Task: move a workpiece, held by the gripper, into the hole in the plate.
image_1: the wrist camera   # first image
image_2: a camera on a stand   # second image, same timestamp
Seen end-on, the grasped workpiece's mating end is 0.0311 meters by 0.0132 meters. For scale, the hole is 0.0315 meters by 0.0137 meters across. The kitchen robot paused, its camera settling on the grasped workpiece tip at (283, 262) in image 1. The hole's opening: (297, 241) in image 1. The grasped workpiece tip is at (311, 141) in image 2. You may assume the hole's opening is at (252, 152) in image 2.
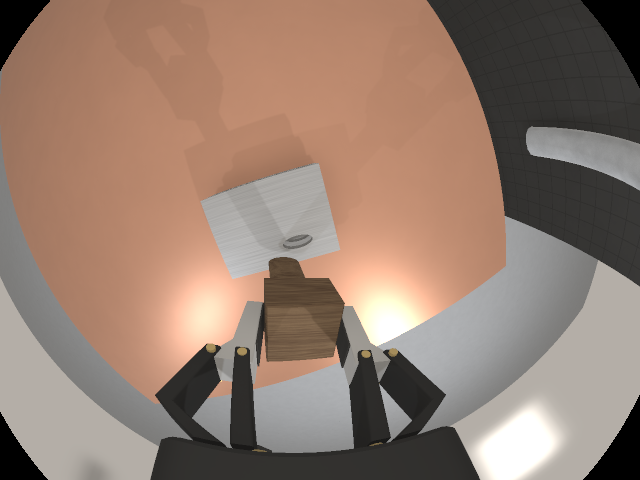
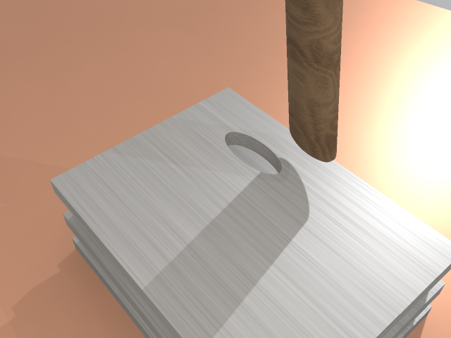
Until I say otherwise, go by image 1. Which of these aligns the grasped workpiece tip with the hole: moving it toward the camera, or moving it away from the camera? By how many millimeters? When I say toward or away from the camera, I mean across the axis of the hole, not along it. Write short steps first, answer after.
Image 1: tip at (283, 262), hole at (297, 241)
Image 2: tip at (311, 141), hole at (252, 152)
Let g be the gap along the axis, d the offset away from image 1's camera, and s the offset to the right in image 1
s ≈ -13.8 mm
In image 1 it looks 20.3 mm out along the axis: 0.35 g + 0.93 d + 0.08 s = 20.3
In image 2 it looks 5.2 mm out along the axis: 0.72 g + 0.3 d + 0.62 s = 5.2
Solving: g = 11.3 mm, d = 18.8 mm
=> toward, 18.8 mm
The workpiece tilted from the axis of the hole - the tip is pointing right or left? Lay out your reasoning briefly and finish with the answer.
Tip at (283, 262)
50 mm back along its center line: (289, 286)
If it were straight, that would be at (281, 289)
The difference has a component of 8.3 px right
At about 1.23 px/mm, that's 8.3 / 1.23 = 6.7 mm
Its rear end leans asin(6.7 / 50) = 8° that way, so its tip points left
=> left
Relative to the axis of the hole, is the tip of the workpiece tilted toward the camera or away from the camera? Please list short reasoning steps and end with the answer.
Tip at (283, 262)
50 mm back along its center line: (289, 286)
If it were straight, that would be at (281, 289)
The difference has a component of 2.7 px toward the camera
At about 1.04 px/mm, that's 2.7 / 1.04 = 2.6 mm
Its rear end leans asin(2.6 / 50) = 3° that way, so its tip points away from the camera
=> away
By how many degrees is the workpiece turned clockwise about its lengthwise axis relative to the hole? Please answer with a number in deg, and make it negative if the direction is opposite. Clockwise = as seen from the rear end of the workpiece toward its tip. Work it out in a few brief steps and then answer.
Across its tip, its midline runs from (269, 262) to (297, 262)
Matched to the hole, that would run from (270, 267) to (296, 258)
So it's rolled about 21° clockwise
=> 21
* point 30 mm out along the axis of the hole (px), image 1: (298, 253)
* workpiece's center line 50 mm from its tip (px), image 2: (312, 18)
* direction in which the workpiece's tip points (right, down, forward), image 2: [0.11, 0.77, 0.63]
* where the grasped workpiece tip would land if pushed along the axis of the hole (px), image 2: (308, 161)
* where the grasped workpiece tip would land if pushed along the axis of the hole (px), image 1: (284, 258)
